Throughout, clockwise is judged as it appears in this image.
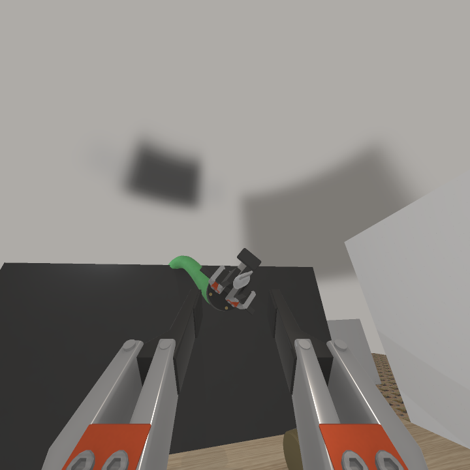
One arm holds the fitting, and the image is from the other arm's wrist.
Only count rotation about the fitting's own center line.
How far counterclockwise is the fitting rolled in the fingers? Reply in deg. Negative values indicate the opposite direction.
-28
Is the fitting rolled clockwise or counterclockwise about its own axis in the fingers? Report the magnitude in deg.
clockwise, 28°
